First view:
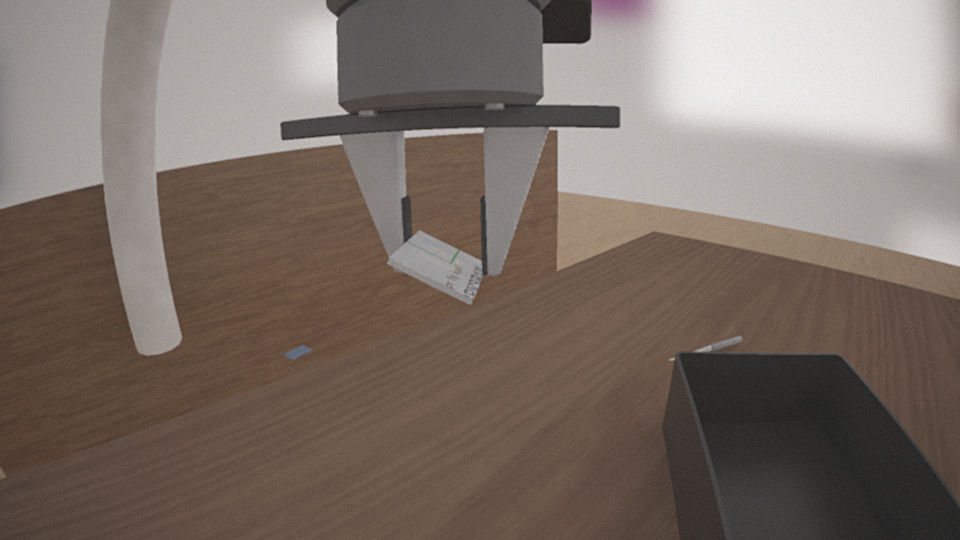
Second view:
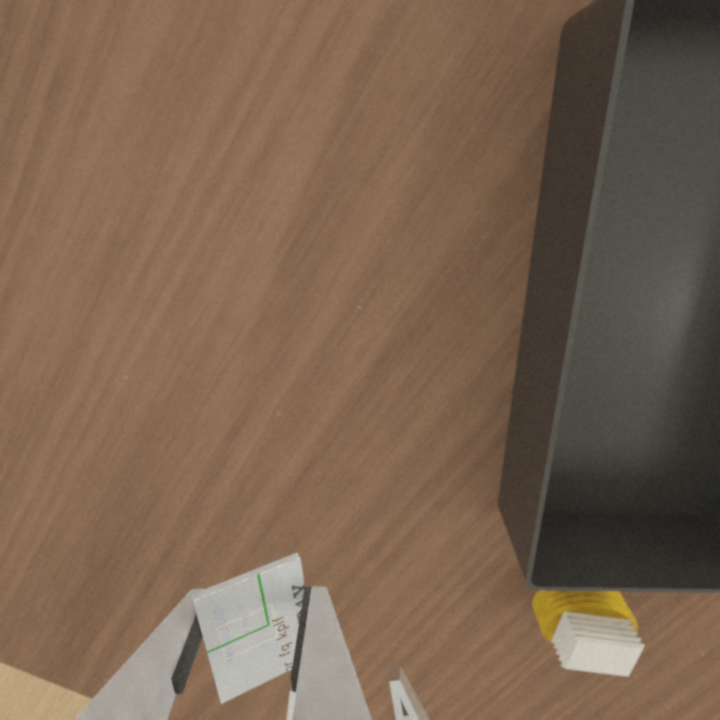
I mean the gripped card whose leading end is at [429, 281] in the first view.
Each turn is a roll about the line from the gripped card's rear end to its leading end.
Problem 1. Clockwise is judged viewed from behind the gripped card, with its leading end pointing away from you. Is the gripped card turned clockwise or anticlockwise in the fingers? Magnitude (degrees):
anticlockwise, 27°

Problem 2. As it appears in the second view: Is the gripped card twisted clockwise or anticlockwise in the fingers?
anticlockwise

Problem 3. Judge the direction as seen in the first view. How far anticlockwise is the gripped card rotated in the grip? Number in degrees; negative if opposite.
-27

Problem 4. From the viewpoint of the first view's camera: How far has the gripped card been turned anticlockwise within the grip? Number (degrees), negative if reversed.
-27
